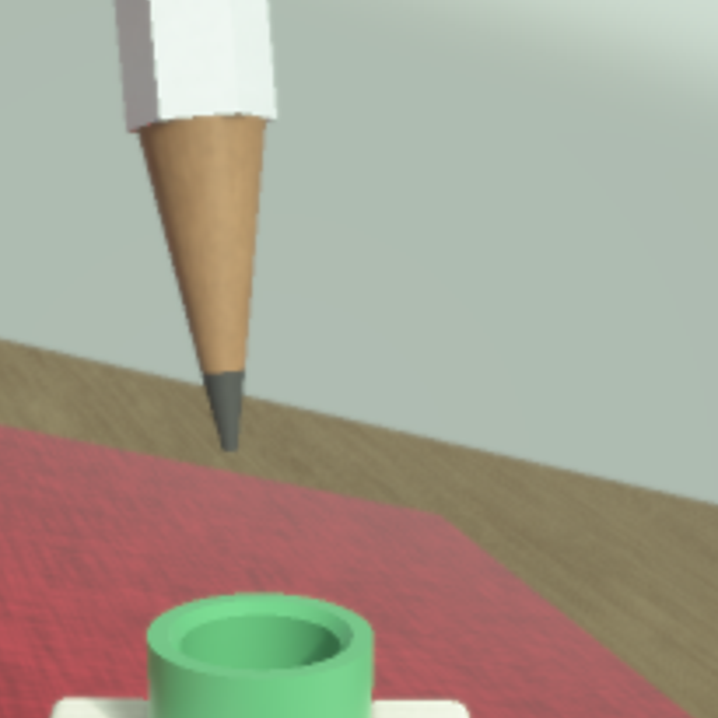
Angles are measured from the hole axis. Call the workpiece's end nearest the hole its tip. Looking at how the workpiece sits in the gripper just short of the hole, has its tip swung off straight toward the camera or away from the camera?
Its tip has swung 10° toward the camera.

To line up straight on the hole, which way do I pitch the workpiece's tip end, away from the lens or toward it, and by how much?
Away from the lens, 10°

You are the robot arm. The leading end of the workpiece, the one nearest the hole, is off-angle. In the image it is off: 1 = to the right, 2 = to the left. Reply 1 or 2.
1

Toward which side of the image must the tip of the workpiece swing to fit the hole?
Left

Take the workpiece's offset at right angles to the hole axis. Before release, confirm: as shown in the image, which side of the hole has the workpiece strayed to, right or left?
Left
